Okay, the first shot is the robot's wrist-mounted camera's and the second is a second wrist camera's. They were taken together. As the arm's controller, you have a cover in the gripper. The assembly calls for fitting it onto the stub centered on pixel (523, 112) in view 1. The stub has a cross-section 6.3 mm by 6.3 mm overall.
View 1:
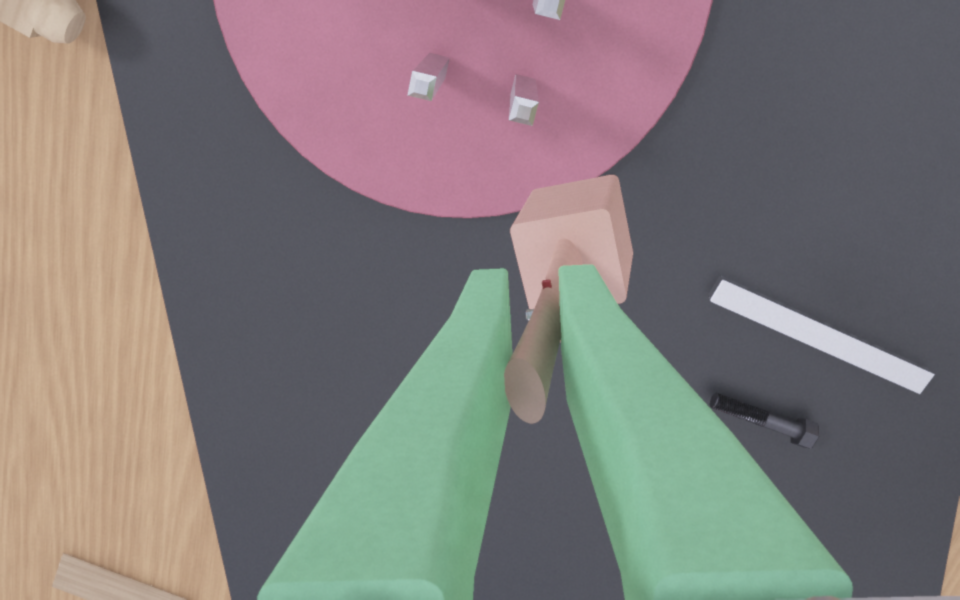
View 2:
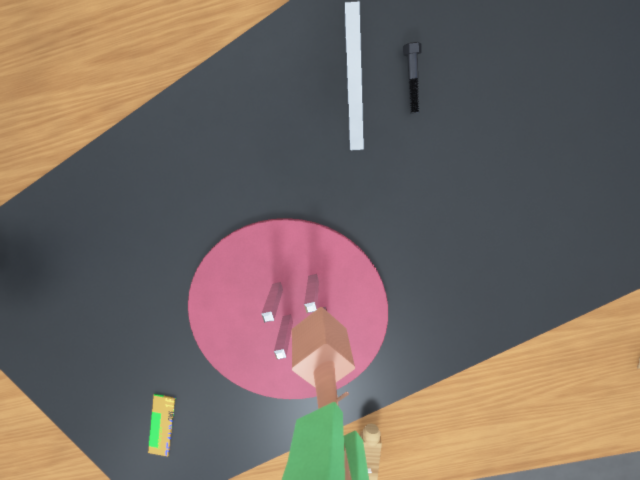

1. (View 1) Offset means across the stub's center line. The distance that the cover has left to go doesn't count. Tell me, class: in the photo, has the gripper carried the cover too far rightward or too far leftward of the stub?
It has carried it too far rightward.

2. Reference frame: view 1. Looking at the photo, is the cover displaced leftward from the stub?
No

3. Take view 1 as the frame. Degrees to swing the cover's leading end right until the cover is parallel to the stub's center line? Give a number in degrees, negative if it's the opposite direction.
-10

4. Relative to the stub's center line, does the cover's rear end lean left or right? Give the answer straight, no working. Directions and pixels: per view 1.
Left

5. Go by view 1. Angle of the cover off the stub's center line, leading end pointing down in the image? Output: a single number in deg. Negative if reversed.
-1

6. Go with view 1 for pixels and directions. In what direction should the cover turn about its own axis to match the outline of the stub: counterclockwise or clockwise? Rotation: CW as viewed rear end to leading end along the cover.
Clockwise

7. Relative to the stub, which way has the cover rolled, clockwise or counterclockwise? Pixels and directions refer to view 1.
Counterclockwise

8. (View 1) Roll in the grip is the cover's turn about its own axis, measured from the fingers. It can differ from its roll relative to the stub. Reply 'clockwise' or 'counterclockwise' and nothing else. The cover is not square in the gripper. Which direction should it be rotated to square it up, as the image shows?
clockwise

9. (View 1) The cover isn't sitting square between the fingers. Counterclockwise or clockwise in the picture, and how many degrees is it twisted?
Counterclockwise, 11°

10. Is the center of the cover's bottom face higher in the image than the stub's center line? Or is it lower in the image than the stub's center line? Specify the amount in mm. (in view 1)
Lower, 14 mm

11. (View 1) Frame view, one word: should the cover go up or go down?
up

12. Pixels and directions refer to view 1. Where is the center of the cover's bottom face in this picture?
(582, 223)

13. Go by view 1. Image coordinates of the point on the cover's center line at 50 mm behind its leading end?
(545, 329)

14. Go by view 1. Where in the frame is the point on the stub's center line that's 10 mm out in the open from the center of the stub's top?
(524, 119)

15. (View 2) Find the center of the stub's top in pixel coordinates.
(310, 309)

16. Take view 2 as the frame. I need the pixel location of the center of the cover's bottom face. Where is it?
(319, 329)

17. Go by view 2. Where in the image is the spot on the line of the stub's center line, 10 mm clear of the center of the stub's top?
(309, 317)

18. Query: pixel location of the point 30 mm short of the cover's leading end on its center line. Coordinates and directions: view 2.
(325, 383)

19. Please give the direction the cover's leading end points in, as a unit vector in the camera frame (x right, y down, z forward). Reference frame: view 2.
[-0.09, -0.42, 0.90]

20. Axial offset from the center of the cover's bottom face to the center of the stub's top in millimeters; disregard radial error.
50 mm

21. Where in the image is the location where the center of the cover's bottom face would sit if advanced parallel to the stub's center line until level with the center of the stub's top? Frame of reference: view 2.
(321, 282)

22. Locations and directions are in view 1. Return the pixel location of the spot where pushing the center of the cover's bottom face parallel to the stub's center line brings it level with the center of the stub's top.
(568, 166)

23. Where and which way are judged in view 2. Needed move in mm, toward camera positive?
-17 mm

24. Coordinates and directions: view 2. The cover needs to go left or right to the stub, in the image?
Left

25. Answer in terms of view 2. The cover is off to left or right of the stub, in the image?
Right
